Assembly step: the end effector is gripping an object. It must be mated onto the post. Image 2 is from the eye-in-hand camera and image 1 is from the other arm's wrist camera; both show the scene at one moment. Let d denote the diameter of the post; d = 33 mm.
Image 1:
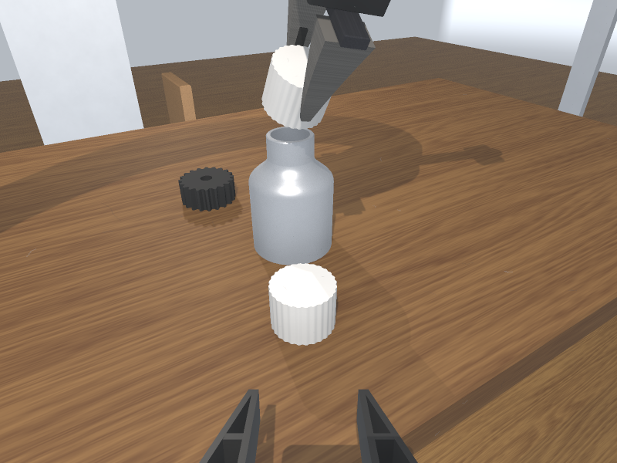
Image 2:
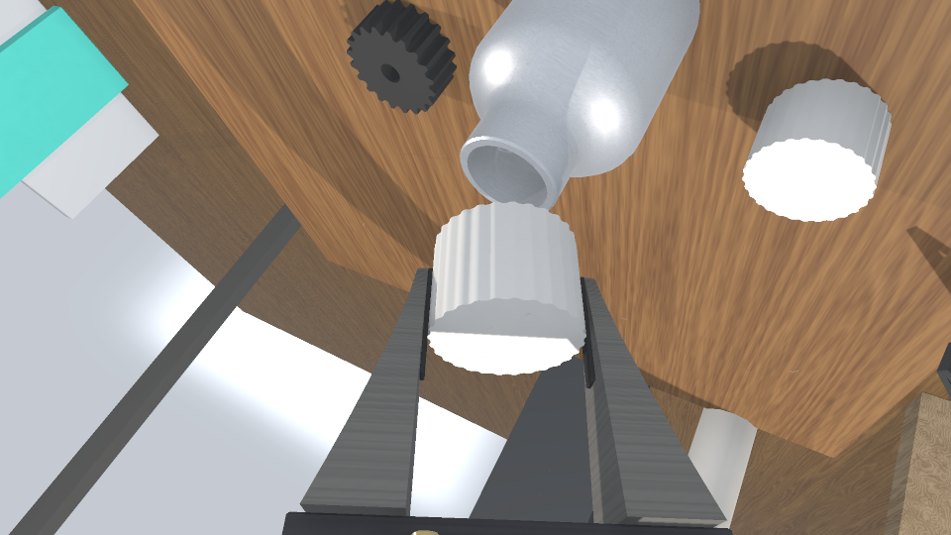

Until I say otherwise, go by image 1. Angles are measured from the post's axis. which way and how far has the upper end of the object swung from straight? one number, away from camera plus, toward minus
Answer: -24°
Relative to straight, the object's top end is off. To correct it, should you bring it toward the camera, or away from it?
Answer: away
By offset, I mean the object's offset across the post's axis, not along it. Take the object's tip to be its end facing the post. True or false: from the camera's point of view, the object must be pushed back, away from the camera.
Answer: True
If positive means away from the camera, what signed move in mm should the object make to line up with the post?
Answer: +10 mm
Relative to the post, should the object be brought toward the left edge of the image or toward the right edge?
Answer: It should be brought toward the left edge.
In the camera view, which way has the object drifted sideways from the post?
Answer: To the right
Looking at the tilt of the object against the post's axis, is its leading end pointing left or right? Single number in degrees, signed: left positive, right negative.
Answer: 15
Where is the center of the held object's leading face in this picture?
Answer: (292, 106)
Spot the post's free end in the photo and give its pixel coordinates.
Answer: (290, 134)
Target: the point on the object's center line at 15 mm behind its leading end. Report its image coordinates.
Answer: (299, 87)
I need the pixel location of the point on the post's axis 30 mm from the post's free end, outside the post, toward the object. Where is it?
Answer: (289, 88)
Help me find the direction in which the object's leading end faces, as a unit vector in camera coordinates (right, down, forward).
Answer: [-0.28, 0.53, 0.80]
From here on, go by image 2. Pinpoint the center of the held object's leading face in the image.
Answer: (505, 249)
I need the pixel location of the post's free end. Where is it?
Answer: (506, 179)
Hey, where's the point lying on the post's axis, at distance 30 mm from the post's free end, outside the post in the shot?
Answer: (458, 255)
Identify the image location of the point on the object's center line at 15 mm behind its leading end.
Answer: (505, 293)
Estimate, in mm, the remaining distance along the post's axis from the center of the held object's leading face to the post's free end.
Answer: 22 mm
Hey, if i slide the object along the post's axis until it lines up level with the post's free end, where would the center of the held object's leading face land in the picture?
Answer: (537, 193)
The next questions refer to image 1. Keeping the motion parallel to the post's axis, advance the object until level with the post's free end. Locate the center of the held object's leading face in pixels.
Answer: (293, 139)
